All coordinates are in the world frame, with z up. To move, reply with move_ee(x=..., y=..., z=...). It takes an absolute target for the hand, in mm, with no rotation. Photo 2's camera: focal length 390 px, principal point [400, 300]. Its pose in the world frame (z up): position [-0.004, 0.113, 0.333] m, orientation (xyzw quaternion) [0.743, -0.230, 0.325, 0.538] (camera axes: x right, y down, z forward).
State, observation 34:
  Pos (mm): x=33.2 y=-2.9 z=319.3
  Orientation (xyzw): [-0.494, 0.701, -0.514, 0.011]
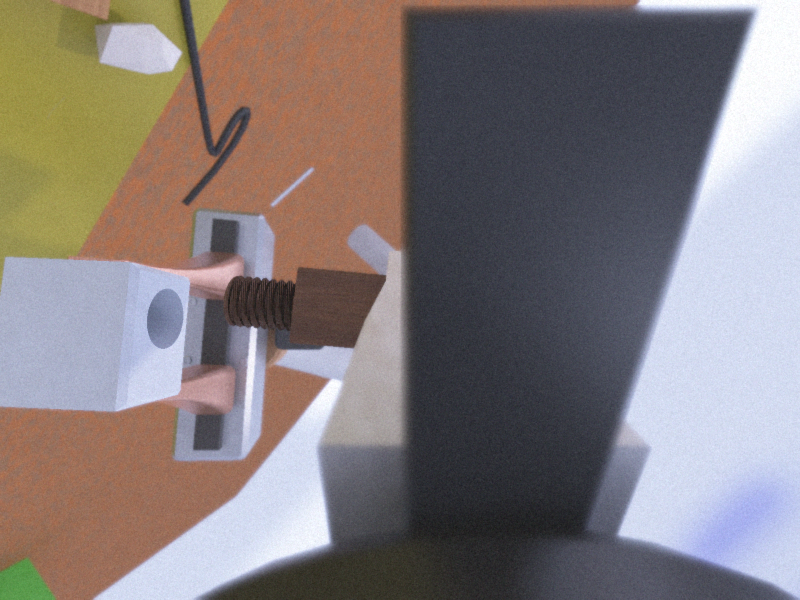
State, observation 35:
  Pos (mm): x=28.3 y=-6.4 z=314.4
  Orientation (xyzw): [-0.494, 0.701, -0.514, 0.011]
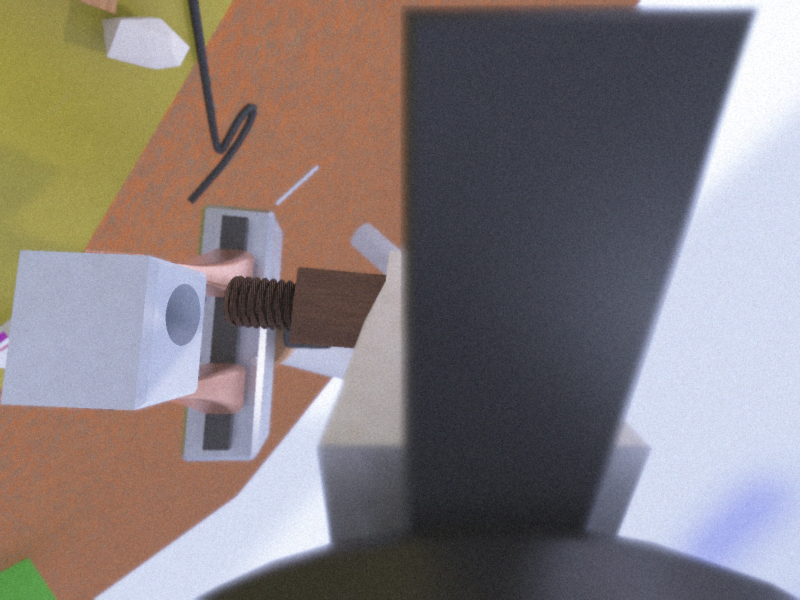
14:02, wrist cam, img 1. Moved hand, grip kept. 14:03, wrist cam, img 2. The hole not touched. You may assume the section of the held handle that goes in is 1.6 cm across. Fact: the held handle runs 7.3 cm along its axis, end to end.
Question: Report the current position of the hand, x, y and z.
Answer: x=28.3 y=-6.4 z=314.4
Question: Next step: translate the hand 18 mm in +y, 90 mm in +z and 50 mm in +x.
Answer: move_ee(x=78.3, y=11.6, z=404.4)
